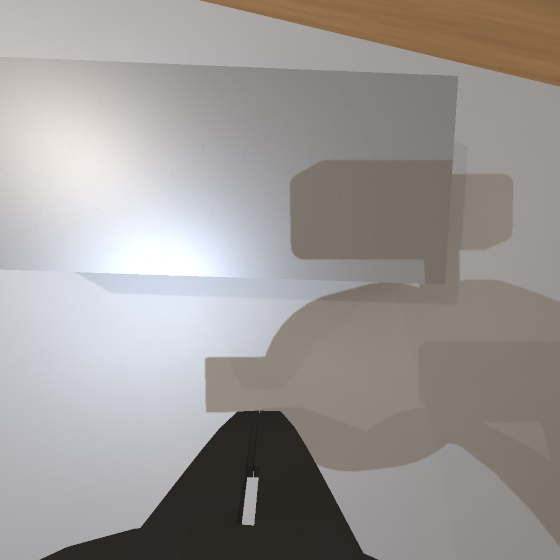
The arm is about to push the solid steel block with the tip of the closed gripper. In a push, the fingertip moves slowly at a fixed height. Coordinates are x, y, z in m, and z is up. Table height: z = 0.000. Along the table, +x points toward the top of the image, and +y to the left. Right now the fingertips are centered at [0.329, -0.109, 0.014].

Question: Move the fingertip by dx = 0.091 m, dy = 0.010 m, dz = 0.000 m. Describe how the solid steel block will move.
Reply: It slides along with almost no turn.

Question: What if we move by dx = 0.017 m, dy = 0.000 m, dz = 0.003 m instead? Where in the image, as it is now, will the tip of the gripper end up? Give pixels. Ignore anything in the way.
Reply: [258, 374]
